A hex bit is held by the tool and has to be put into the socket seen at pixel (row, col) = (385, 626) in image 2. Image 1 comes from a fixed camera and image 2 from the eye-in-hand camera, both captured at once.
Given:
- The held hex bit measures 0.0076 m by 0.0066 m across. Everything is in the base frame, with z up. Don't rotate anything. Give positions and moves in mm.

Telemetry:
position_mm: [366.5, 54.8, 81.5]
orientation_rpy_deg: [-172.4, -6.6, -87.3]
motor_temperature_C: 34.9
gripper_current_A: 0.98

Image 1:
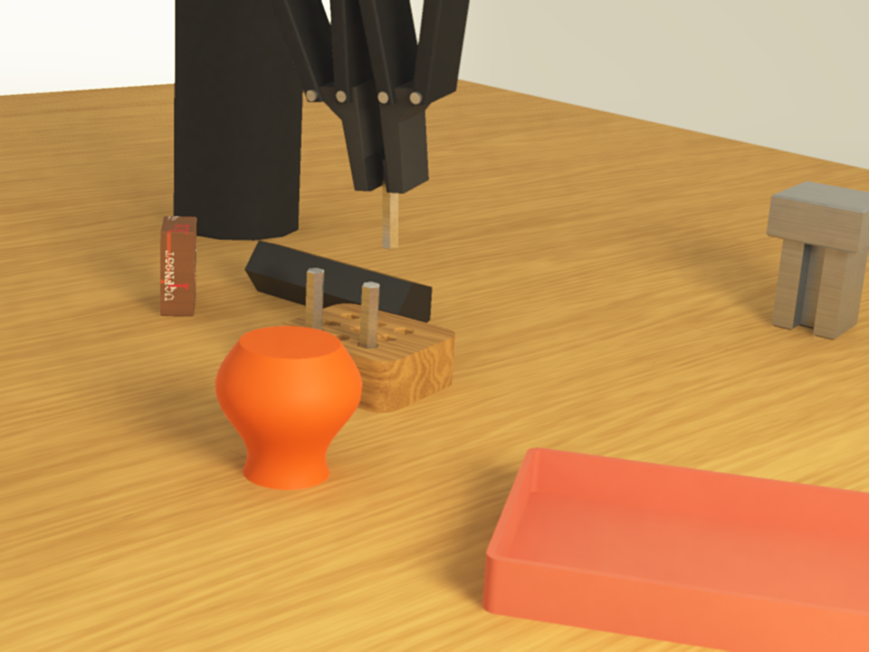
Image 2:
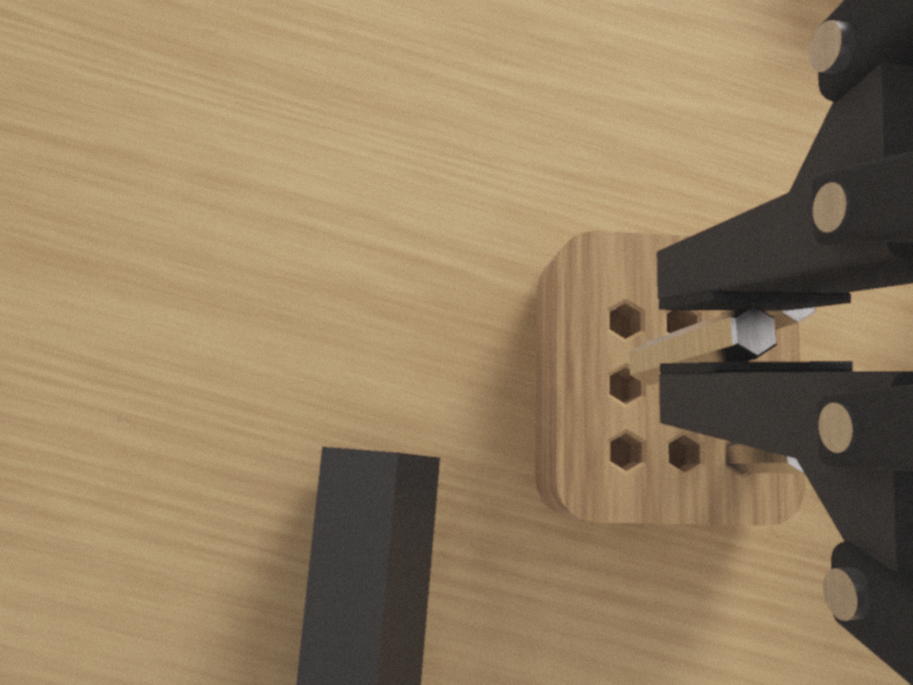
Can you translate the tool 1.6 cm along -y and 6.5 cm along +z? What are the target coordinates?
[366.5, 38.8, 146.5]
